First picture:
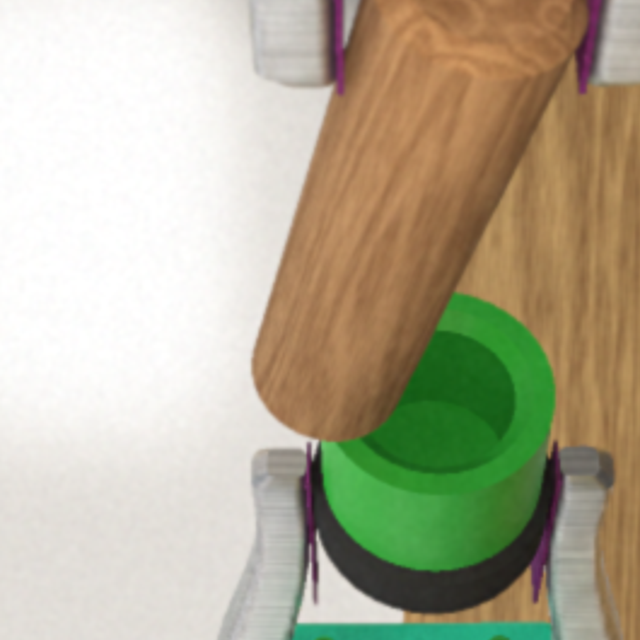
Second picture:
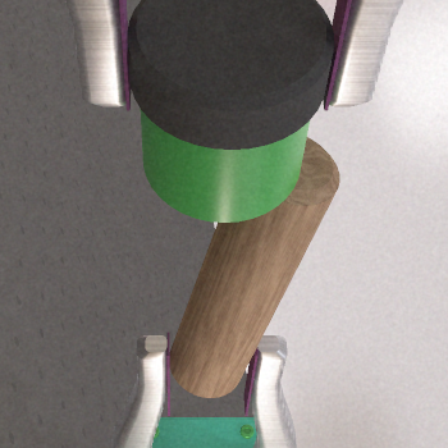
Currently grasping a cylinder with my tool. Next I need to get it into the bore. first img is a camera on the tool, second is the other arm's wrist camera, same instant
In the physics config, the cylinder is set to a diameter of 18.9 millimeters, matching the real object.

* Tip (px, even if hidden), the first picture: (325, 376)
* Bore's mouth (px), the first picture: (437, 388)
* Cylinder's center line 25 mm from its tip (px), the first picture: (364, 278)
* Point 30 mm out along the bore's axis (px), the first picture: (446, 244)
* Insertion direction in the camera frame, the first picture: [0.00, 0.62, 0.78]
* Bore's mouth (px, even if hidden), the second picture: (221, 157)
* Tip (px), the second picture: (294, 160)
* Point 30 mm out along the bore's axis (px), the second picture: (215, 244)
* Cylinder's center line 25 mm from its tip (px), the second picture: (259, 241)
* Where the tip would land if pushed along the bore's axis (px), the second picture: (296, 154)
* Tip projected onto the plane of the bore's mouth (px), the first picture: (325, 384)
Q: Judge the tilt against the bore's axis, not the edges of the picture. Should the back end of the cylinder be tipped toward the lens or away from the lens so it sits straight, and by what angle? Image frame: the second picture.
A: Away from the lens, 7°
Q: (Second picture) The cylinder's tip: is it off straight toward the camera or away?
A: Away, by 7°.
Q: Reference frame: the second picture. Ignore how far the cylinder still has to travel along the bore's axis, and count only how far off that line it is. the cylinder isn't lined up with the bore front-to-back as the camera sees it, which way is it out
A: back, away from the camera
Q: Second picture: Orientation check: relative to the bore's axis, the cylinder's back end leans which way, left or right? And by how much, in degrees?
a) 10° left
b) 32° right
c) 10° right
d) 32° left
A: a
